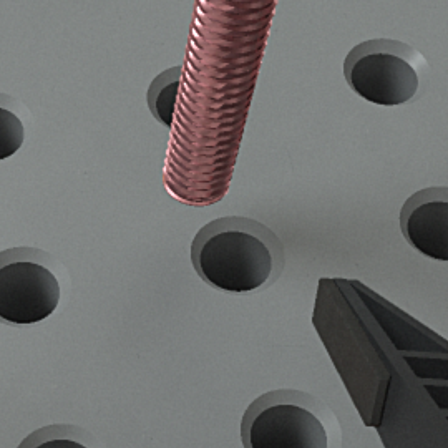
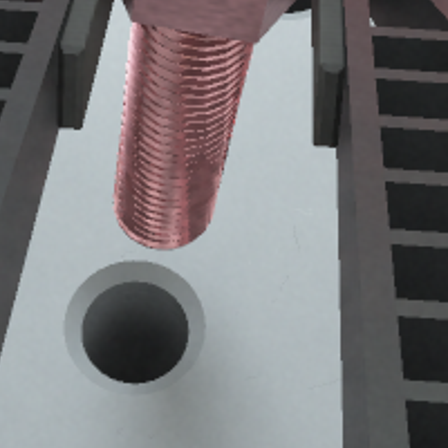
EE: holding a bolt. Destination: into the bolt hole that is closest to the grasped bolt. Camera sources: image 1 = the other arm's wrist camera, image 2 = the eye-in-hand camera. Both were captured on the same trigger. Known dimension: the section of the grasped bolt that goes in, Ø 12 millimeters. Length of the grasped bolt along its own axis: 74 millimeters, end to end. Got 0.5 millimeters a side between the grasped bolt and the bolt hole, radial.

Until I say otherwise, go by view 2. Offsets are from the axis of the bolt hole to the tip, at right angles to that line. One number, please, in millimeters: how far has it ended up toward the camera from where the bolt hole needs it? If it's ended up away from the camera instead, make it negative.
-10.0 mm

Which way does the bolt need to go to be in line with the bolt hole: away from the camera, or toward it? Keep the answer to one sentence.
It needs to go toward the camera.

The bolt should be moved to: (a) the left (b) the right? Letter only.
a

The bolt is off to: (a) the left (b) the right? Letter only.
b

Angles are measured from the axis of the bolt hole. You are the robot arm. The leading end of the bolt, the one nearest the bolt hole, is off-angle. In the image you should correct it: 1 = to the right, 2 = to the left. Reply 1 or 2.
1
